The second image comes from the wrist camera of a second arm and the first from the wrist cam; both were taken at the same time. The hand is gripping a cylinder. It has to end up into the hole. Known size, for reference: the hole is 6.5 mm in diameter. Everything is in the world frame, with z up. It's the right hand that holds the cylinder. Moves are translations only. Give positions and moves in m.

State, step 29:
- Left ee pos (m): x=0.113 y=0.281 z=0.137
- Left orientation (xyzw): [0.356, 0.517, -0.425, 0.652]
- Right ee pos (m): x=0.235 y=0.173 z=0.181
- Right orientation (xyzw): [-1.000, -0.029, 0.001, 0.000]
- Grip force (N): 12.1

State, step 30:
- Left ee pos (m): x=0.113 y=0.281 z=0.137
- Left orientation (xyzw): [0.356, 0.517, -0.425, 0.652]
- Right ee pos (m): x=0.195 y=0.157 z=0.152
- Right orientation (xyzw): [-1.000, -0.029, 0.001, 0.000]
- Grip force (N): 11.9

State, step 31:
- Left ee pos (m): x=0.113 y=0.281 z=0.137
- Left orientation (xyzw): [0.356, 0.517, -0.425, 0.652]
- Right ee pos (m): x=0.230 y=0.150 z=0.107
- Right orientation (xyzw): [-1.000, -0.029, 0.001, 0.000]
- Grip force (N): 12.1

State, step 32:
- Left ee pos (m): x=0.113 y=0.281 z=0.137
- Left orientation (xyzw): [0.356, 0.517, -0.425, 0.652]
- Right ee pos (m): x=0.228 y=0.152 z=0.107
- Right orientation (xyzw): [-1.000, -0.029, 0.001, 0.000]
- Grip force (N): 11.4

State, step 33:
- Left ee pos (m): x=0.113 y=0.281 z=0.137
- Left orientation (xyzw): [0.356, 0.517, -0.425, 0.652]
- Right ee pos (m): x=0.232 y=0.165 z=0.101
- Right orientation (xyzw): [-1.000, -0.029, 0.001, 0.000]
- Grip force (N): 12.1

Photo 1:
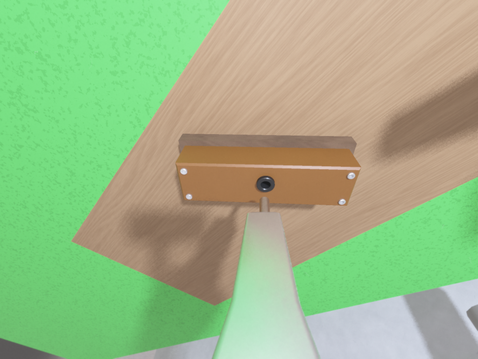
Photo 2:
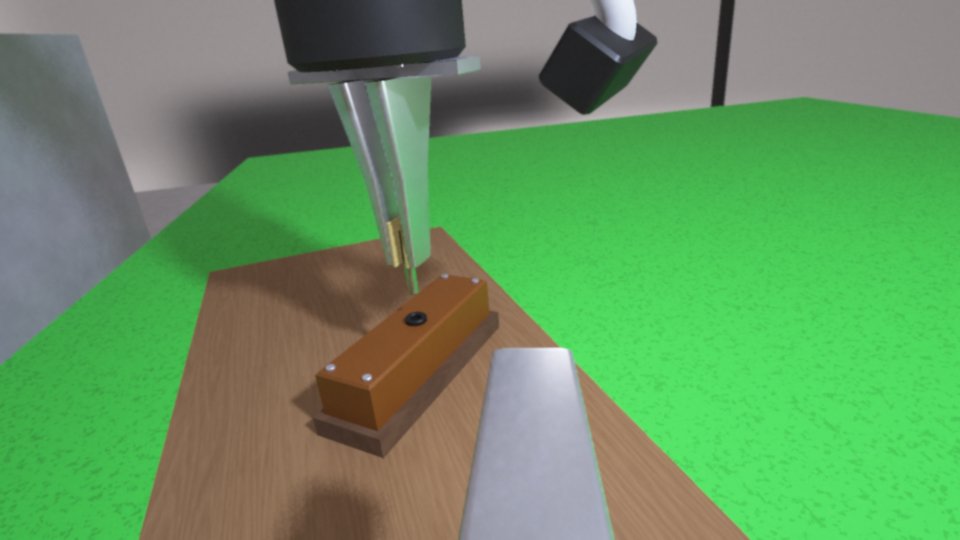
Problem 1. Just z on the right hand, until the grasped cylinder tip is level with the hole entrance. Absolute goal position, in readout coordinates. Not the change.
x=0.232 y=0.165 z=0.087
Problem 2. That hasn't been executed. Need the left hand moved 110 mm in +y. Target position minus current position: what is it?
x=0.000 y=0.110 z=0.000
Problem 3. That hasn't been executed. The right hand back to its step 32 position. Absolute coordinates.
x=0.228 y=0.152 z=0.107
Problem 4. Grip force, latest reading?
12.1 N
